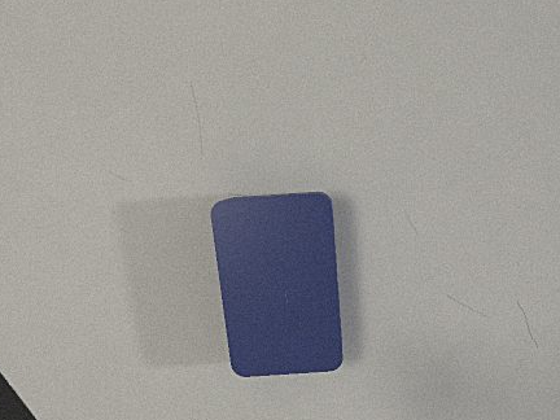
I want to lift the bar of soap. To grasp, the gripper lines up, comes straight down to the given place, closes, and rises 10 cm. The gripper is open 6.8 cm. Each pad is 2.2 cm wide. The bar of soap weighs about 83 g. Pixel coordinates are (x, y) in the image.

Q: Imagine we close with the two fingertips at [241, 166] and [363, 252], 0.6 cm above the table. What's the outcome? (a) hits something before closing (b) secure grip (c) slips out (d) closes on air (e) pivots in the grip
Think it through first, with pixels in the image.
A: Way in: clear.
The fingers overlap it by 1.8 cm from their tips.
They meet a corner or a slope.
That's too steep for friction to hold.
Answer: c
